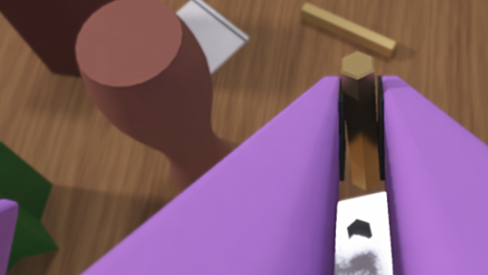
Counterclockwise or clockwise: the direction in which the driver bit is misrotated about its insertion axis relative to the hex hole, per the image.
clockwise
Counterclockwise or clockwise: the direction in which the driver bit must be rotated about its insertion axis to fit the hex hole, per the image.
counterclockwise
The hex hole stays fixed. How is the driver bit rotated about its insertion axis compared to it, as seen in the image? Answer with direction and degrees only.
clockwise 12 degrees
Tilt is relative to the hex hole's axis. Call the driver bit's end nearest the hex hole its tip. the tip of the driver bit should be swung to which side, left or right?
left
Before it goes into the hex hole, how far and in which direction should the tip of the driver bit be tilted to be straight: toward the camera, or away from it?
13° away from the camera
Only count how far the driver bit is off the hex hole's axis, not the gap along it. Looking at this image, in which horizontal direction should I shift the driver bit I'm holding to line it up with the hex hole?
To the left.
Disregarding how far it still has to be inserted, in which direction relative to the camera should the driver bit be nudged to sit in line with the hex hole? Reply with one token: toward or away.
toward
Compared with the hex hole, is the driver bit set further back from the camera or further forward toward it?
Further back
